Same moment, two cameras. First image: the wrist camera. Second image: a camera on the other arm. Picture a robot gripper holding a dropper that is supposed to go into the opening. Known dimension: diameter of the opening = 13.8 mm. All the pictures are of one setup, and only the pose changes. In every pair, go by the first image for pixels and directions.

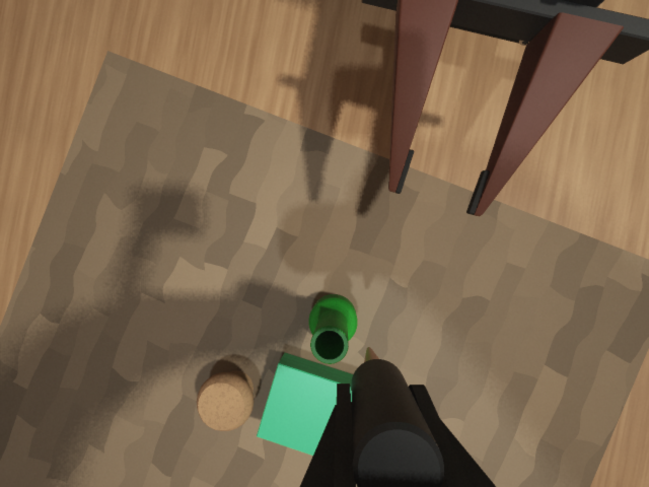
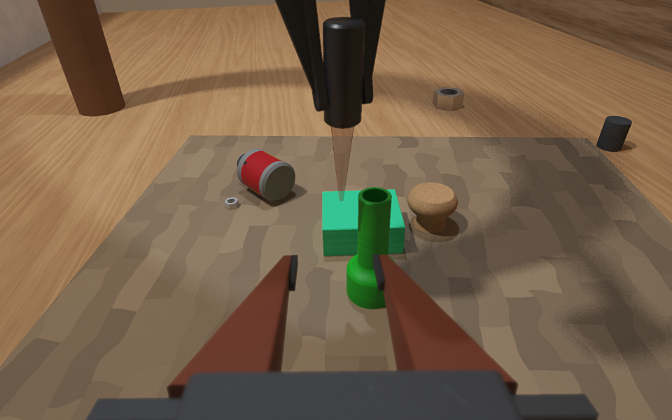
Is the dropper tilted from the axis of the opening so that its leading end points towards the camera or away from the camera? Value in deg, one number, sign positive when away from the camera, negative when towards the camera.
1.8
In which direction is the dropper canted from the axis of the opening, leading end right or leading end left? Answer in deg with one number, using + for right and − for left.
0.9

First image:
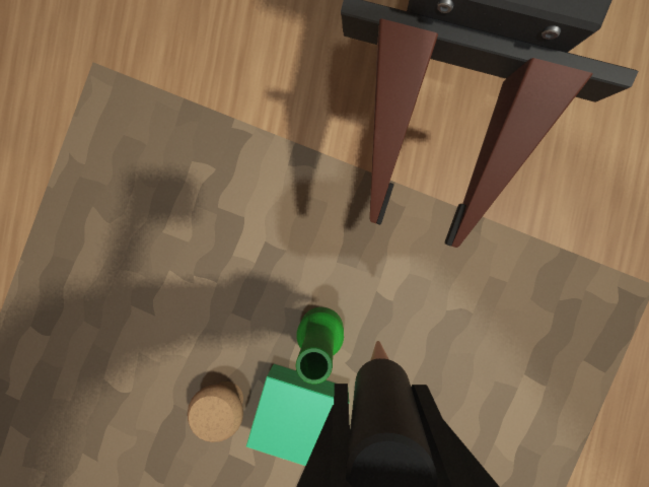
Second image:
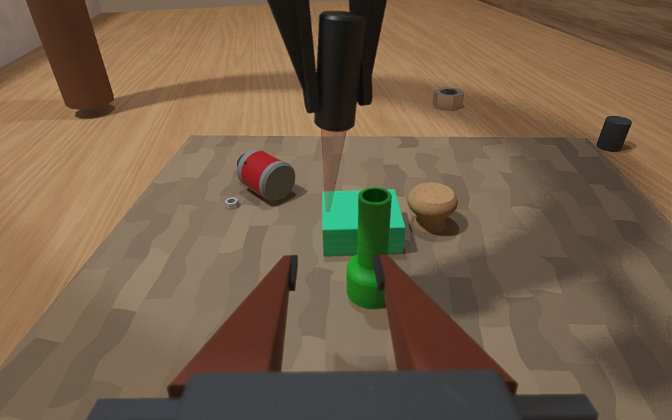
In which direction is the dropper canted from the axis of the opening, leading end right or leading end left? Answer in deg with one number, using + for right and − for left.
5.6

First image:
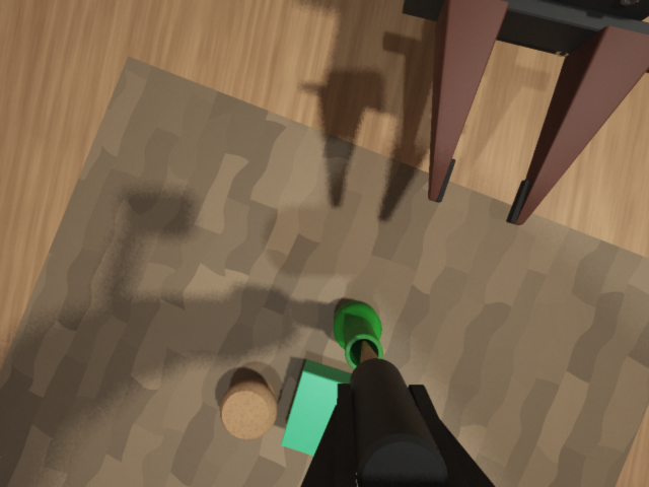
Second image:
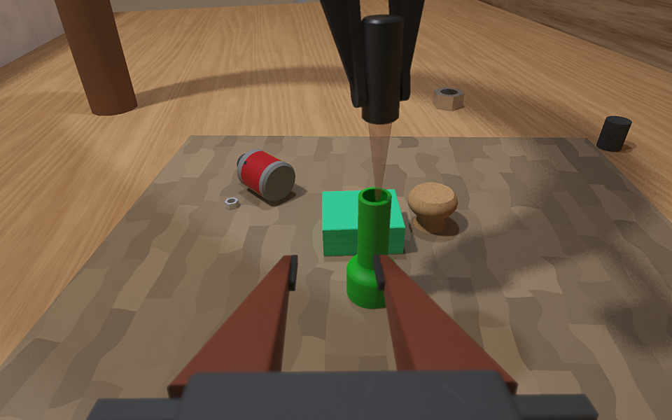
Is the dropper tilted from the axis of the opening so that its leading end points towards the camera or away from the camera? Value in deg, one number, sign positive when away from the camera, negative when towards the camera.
-2.1
